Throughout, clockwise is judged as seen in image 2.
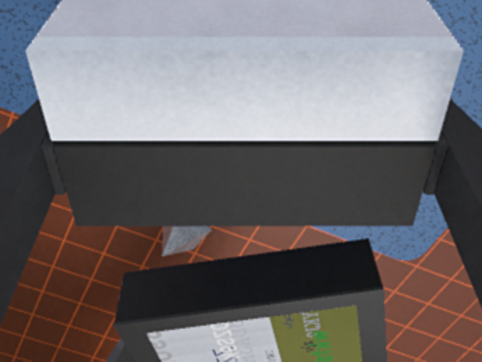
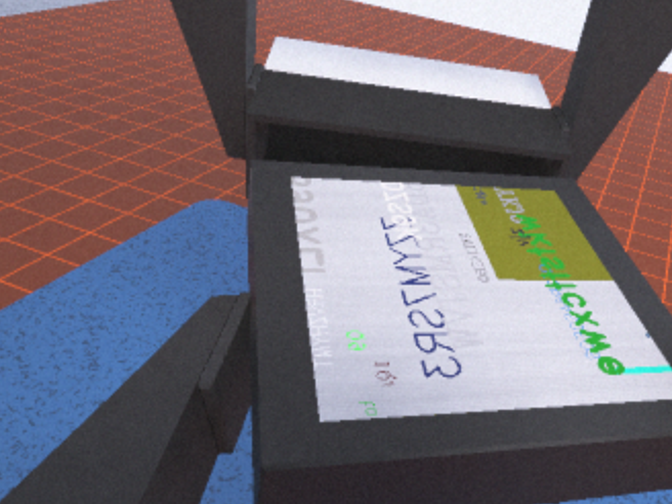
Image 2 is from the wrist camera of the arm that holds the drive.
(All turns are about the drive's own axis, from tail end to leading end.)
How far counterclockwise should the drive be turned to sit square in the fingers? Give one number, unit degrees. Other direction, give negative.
15
